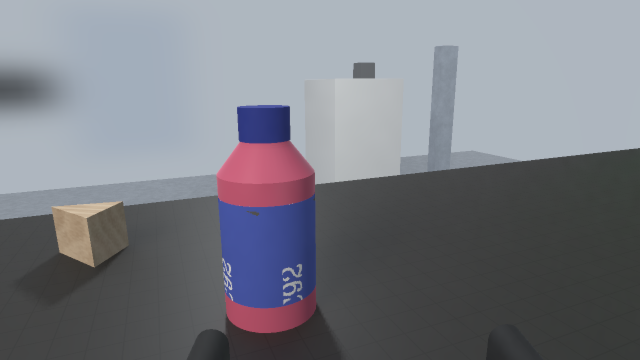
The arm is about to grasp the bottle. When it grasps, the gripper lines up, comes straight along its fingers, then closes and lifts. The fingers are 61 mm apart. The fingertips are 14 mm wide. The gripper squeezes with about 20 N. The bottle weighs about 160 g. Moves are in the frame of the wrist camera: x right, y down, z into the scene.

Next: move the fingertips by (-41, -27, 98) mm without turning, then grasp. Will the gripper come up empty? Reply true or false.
true
